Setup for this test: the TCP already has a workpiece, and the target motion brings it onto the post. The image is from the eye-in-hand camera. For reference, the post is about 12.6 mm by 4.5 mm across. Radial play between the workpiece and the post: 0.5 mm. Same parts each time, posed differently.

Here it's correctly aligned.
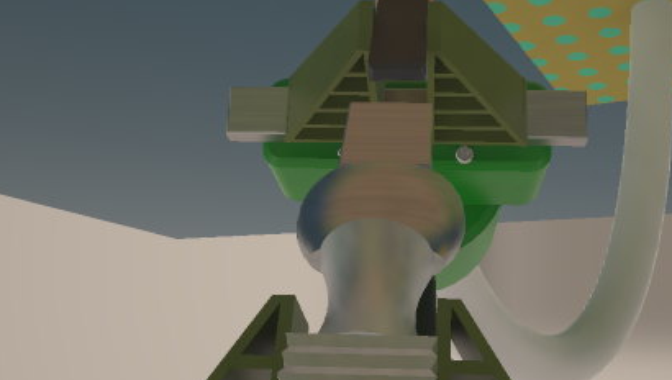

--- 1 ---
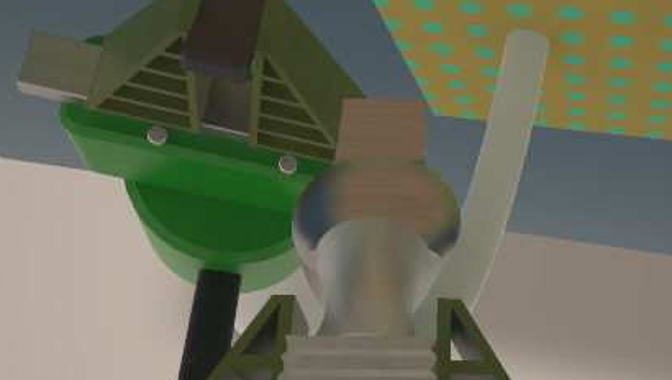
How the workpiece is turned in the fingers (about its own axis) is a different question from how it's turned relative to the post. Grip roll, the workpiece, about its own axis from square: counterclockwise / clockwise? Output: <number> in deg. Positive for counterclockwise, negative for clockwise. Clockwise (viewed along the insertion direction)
0
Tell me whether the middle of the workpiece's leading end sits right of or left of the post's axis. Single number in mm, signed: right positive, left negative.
34.4
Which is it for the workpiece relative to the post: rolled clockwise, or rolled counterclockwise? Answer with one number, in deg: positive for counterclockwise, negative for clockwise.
16
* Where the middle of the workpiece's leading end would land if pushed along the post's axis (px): (384, 115)
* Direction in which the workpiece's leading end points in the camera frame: [0.02, -0.70, 0.71]

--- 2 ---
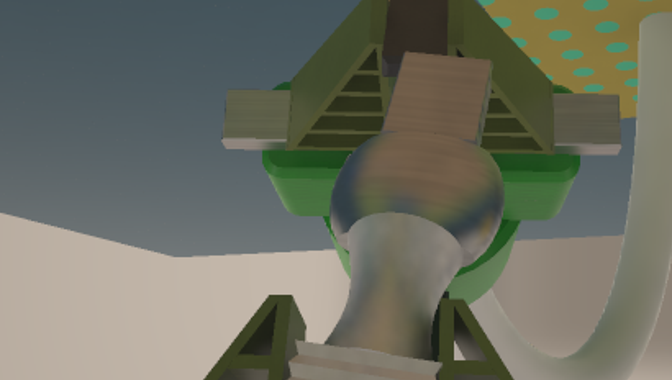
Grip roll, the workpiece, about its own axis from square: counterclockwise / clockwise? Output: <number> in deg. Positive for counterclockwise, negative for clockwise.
1
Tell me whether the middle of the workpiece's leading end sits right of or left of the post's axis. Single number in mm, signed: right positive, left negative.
6.4
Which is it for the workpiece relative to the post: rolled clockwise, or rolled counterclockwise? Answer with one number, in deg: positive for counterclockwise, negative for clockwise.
0
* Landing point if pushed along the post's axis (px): (447, 67)
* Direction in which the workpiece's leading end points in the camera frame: [0.19, -0.81, 0.55]

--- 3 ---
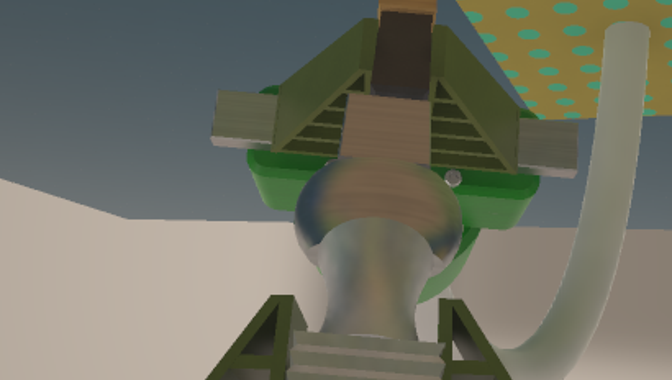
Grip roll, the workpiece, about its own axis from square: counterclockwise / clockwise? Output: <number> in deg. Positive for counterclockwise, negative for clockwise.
-6
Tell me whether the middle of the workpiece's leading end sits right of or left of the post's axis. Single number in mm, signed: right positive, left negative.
-1.9
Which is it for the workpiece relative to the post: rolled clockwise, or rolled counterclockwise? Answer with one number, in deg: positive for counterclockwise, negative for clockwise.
-1
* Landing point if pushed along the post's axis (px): (391, 85)
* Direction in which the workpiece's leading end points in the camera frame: [0.03, -0.71, 0.71]

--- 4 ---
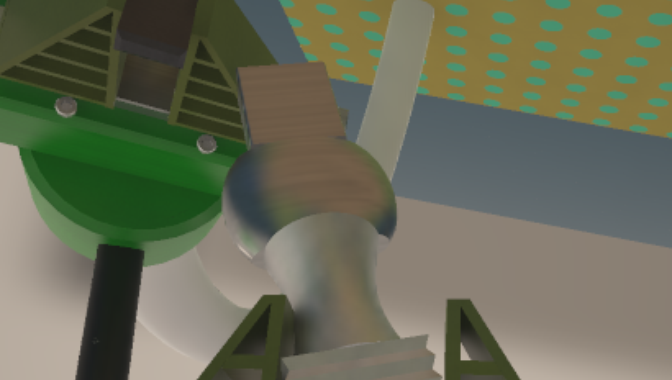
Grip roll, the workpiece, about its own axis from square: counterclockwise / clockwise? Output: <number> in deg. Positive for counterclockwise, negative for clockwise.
-8
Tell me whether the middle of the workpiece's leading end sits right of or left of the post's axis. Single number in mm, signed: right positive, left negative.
24.2
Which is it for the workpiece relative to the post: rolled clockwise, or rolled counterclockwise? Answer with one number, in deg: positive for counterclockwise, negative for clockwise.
18
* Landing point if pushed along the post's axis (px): (281, 75)
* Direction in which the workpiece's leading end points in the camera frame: [-0.25, -0.78, 0.57]

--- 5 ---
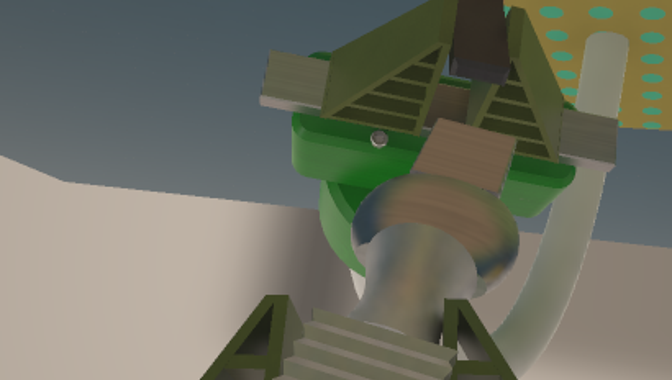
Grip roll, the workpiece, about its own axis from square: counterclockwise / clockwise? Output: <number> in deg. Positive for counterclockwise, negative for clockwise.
-9
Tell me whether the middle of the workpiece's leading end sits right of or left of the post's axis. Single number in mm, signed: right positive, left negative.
-2.0
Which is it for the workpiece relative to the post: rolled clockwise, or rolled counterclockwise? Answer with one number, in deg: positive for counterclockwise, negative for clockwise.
4
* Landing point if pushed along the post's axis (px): (471, 92)
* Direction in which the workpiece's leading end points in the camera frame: [0.27, -0.61, 0.75]

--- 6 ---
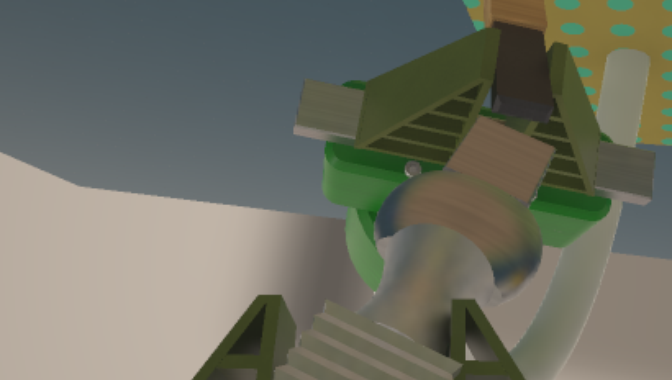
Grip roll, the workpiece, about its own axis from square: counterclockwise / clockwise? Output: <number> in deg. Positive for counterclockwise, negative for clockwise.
-15
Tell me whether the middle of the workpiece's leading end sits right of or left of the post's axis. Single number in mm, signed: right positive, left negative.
-2.9
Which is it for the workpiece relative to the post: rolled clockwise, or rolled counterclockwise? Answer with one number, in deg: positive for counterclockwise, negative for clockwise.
-2
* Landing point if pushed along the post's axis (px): (509, 110)
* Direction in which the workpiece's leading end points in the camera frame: [0.38, -0.59, 0.71]

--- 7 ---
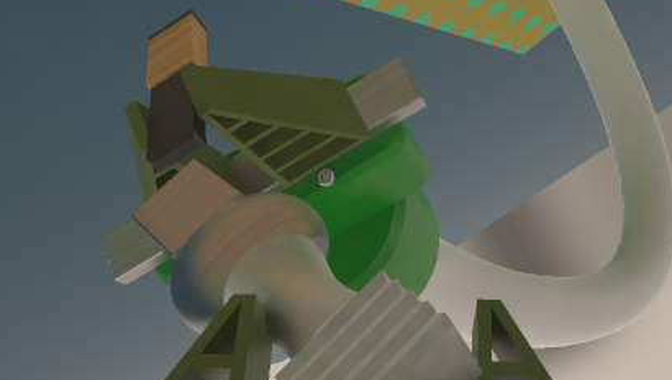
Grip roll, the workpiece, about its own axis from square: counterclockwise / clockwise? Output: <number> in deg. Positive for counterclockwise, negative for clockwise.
30
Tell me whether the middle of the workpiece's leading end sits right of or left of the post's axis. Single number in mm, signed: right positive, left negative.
0.0
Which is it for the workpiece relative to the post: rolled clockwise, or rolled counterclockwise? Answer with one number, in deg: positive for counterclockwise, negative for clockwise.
-1
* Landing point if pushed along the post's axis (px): (176, 154)
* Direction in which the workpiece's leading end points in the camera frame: [-0.60, -0.40, 0.69]
